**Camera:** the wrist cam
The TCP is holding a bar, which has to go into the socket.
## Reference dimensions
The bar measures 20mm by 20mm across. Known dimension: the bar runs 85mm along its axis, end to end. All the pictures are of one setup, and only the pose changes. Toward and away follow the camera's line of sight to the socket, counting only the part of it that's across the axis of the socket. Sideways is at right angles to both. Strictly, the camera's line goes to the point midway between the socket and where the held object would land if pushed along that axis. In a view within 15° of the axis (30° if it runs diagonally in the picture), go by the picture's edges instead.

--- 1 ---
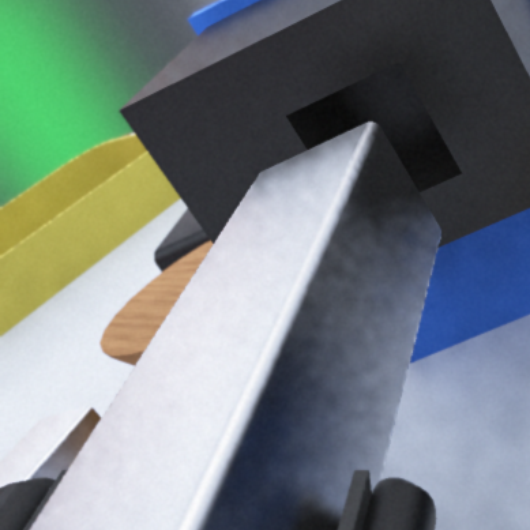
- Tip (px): (350, 206)
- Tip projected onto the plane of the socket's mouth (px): (377, 144)
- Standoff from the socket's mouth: 24 mm

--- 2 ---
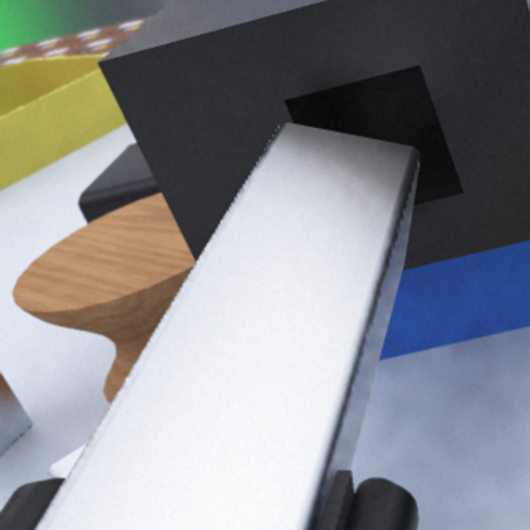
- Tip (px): (342, 198)
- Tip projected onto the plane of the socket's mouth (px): (355, 169)
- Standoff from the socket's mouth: 10 mm

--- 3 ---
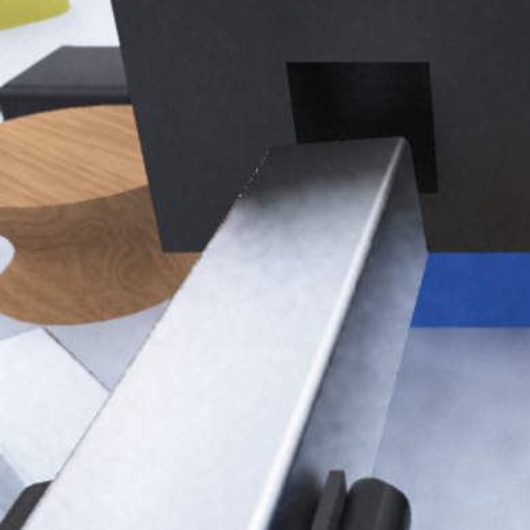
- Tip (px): (349, 206)
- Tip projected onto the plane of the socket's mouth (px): (364, 172)
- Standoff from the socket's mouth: 12 mm

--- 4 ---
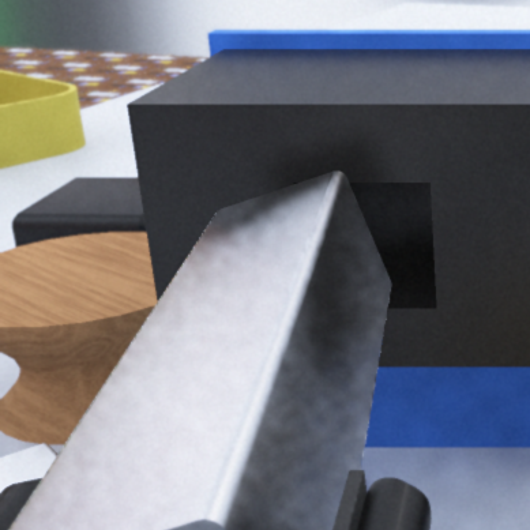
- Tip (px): (304, 252)
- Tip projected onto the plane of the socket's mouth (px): (321, 227)
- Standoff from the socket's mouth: 11 mm

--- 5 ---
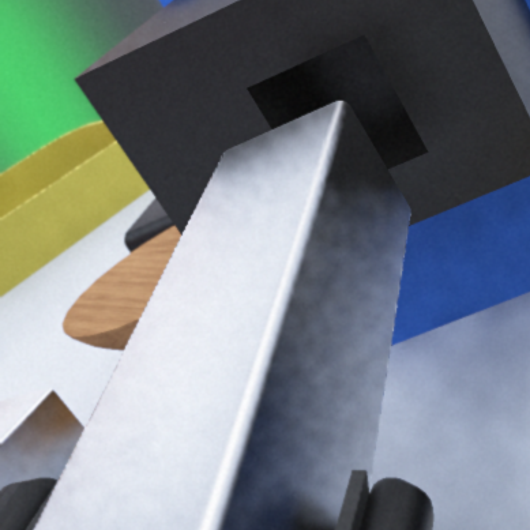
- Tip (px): (318, 185)
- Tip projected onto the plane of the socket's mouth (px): (346, 131)
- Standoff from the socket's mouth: 21 mm

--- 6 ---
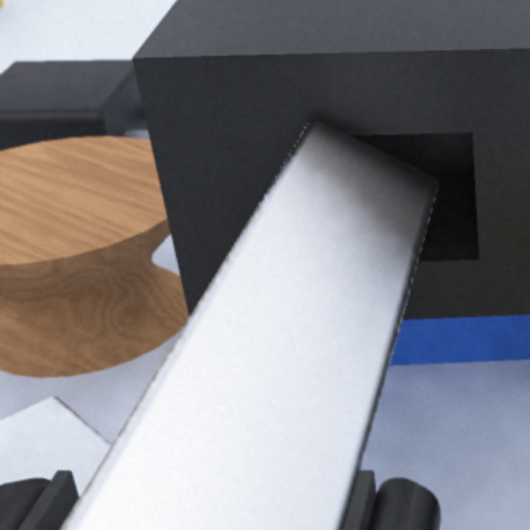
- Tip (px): (349, 206)
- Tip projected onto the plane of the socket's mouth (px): (351, 198)
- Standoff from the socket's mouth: 3 mm

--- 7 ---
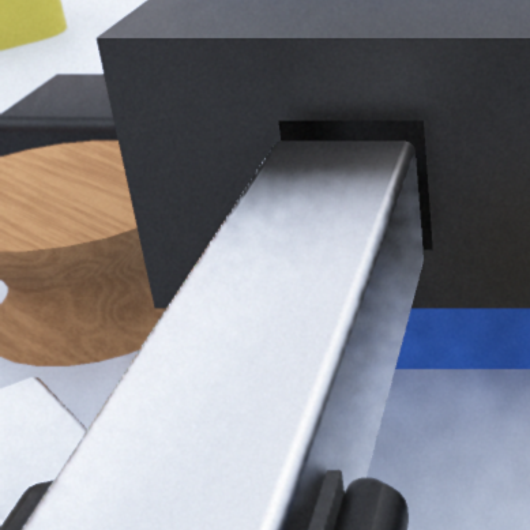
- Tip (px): (349, 206)
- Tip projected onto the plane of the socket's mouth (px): (358, 187)
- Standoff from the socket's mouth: 7 mm

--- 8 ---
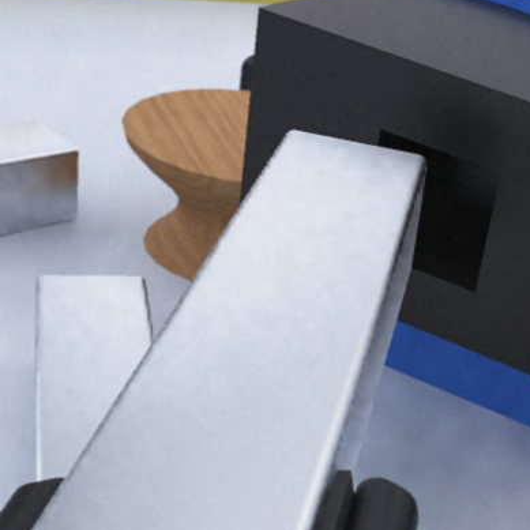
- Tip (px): (349, 206)
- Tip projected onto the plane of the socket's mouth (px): (405, 175)
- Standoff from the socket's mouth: 16 mm
